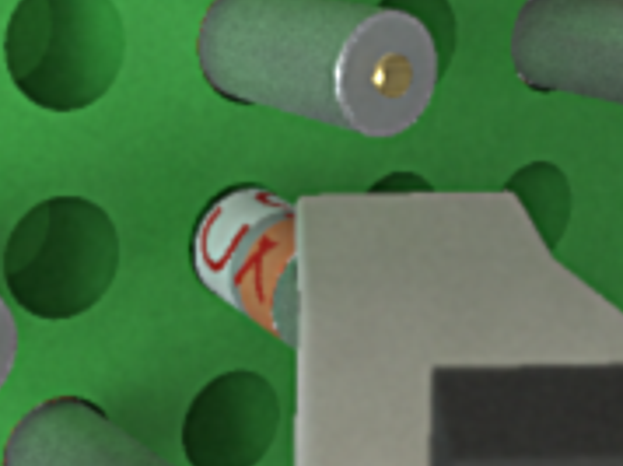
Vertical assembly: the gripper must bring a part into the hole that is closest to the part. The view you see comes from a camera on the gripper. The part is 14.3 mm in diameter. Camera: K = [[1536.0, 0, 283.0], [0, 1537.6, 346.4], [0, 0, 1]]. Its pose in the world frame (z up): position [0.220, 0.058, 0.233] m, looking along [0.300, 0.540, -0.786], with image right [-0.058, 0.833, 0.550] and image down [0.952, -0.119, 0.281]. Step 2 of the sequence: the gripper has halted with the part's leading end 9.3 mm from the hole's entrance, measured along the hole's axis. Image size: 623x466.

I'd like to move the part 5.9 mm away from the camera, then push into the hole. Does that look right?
No. Tilt the part's rear end 5° up in the image, pivoting on its tip. Then make that move, and slide it straight in.

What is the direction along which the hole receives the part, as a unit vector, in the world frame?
[0.00, 0.00, -1.00]

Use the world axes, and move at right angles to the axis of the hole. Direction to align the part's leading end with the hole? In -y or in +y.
+y

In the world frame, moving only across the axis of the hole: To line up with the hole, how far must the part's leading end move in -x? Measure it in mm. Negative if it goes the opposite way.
-2.3

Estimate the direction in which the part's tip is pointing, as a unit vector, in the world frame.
[-0.08, 0.05, -1.00]

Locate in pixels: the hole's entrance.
(241, 241)

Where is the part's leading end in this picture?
(244, 243)

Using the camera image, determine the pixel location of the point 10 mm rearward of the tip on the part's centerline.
(283, 268)

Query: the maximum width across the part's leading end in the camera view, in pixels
113

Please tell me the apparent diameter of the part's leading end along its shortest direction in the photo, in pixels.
92

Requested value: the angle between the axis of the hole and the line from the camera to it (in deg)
35

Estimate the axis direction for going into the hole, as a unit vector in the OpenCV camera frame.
[-0.55, -0.28, 0.79]

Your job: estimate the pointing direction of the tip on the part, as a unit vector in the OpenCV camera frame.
[-0.50, -0.36, 0.79]

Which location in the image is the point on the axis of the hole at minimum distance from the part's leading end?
(279, 257)

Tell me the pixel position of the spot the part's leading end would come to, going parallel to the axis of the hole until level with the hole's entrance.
(206, 227)
